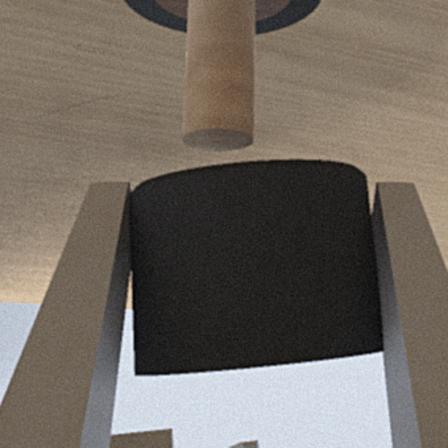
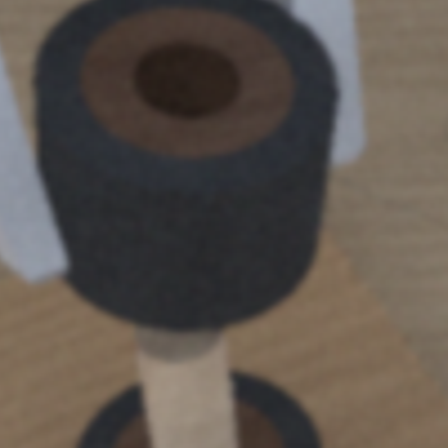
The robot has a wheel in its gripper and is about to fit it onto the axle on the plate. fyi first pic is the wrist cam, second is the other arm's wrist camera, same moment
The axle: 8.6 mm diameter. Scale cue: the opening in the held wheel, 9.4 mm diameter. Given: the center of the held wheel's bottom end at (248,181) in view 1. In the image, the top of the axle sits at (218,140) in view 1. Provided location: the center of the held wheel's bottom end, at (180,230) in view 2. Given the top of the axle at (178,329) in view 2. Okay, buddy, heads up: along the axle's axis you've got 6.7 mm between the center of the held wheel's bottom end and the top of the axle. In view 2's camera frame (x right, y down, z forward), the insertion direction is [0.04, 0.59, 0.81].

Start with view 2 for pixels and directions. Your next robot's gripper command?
Tilt the wheel's back end 6.9 degrees left and 4.7 degrees away from the camera, pivoting on its leading end. Shift the wheel 1.6 mm left and 6.5 mm towards the camera. Then push it straight on.
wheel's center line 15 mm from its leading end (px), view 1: (258,322)
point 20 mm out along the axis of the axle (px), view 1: (213,312)
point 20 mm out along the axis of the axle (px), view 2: (155,172)
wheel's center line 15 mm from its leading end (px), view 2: (185,114)
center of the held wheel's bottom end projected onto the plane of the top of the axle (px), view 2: (187,280)
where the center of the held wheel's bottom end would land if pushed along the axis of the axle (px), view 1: (249,124)

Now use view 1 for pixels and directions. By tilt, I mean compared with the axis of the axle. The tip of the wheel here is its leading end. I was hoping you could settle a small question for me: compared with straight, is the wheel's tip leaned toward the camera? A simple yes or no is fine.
Yes
